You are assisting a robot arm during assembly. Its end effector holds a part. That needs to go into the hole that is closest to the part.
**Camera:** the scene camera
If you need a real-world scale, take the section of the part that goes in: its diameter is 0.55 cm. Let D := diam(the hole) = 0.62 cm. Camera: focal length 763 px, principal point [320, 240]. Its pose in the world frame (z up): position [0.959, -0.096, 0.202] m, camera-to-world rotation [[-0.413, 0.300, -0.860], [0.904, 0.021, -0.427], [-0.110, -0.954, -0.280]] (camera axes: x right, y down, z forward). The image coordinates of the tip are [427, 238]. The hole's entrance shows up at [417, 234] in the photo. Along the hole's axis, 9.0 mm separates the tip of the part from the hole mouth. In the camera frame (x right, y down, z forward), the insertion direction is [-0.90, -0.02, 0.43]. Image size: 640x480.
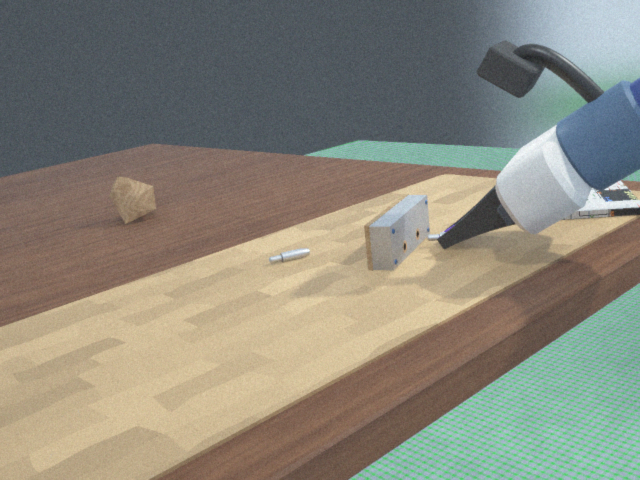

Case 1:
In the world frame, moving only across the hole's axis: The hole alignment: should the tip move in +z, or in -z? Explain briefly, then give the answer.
Move down in the image ≈ -3.1 mm, along [0.30, 0.00, -0.95]
Move away from the camera ≈ -0.1 mm, along [-0.95, 0.00, -0.30]
z: -3.1 × -0.95 + -0.1 × -0.3 = 3.0 mm
Answer: +z
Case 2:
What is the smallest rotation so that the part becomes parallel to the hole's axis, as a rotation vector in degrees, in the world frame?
[0, 0, -14]
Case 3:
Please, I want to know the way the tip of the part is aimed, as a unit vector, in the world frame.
[0.25, -0.97, -0.01]
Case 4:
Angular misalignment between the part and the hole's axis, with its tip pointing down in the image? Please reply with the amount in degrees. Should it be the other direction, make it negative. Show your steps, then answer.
Tip at [427, 238]
10 mm back along its center line: [439, 237]
If it were straight, that would be at [438, 238]
The difference has a component of 0.9 px up in the image
At about 1.16 px/mm, that's 0.9 / 1.16 = 0.8 mm
Its tail end leans asin(0.8 / 10) = 5° that way, so its tip points down in the image
Answer: 5
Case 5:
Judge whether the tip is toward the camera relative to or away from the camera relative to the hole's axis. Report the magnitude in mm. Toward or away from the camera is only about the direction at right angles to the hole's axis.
Can't tell exactly from this view: somewhere between 3.0 mm toward and 10.0 mm away. I'd look again from closer, or from another side.
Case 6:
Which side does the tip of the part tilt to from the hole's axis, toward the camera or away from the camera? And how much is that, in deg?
Hard to tell from this view: probably between 43° toward and 4° toward. A closer look or another angle would help.
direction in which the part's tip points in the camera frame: [-0.98, 0.06, 0.20]
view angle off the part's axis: 86°
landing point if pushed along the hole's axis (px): [417, 237]
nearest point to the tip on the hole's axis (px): [427, 234]
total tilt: 14°
